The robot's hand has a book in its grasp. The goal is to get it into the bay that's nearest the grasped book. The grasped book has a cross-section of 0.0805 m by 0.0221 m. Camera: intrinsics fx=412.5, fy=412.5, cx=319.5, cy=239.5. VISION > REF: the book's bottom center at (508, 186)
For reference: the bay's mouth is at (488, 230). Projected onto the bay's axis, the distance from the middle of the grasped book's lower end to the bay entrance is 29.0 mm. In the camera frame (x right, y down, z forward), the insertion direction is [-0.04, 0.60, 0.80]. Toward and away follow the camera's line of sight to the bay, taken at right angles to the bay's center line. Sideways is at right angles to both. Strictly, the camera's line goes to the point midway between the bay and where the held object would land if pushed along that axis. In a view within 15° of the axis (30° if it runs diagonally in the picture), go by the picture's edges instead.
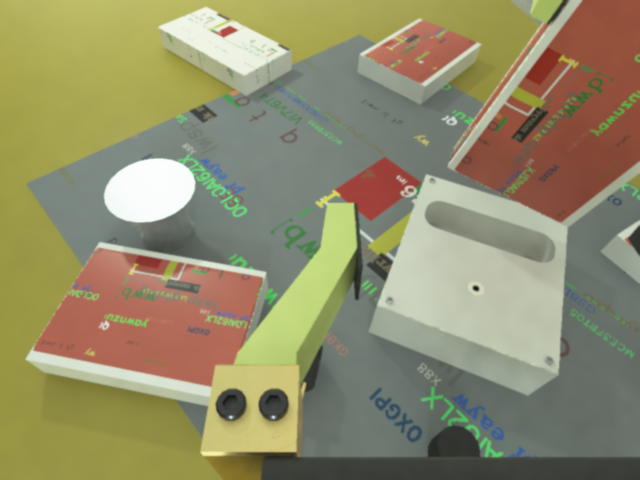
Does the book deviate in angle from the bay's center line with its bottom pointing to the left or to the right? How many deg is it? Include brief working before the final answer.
Bottom at (508, 186)
50 mm back along its center line: (568, 124)
If it were straight, that would be at (548, 117)
The difference has a component of 21.1 px to the right
At about 2.09 px/mm, that's 21.1 / 2.09 = 10.1 mm
Its back end leans asin(10.1 / 50) = 12° that way, so its bottom points to the left
Answer: Left, 12 degrees
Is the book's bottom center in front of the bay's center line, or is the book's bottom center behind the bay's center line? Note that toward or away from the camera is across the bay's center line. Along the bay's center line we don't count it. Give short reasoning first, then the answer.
Bottom at (508, 186), bay at (488, 230)
Gap along the axis ≈ 29.0 mm
Pushed straight in, it lands at (490, 216)
Its miss has a component of 13.3 px away from the viewer
Scale that way ≈ 1.09 px/mm
Offset = 13.3 / 1.09 = 12.2 mm
Answer: Behind
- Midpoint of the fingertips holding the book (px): (634, 57)
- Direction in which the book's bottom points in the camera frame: [-0.24, 0.53, 0.81]
